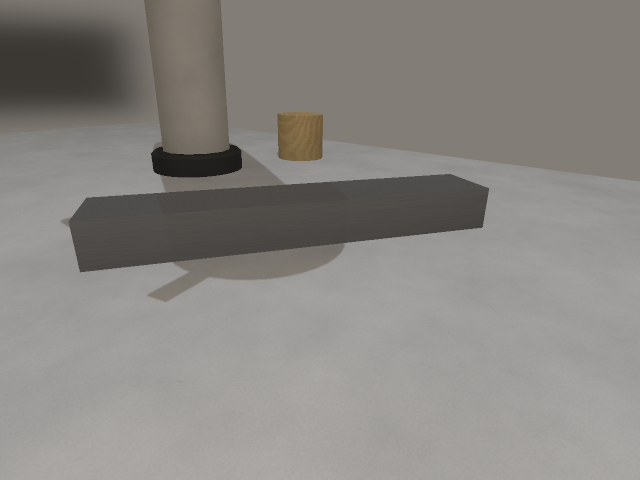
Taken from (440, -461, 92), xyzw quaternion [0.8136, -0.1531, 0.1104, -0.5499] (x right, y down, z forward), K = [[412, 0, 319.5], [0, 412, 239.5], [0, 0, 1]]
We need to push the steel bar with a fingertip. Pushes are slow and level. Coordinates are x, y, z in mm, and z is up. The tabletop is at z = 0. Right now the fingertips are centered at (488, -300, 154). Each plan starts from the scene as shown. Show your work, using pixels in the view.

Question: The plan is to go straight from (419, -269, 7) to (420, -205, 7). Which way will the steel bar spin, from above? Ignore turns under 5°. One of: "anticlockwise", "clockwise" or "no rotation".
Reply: Center of mass: (300, 213)
Path: (119, 272) to (126, 226)
Looking along the push, its line passes 99 mm left of the center of mass.
Pushing on the left turns it clockwise.
Answer: clockwise

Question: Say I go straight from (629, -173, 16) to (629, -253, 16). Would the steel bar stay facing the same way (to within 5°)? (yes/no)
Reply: Center of mass: (300, 213)
Path: (401, 174) to (468, 200)
Looking along the push, its line passes 111 mm left of the center of mass.
Pushing on the left turns it clockwise.
Answer: no
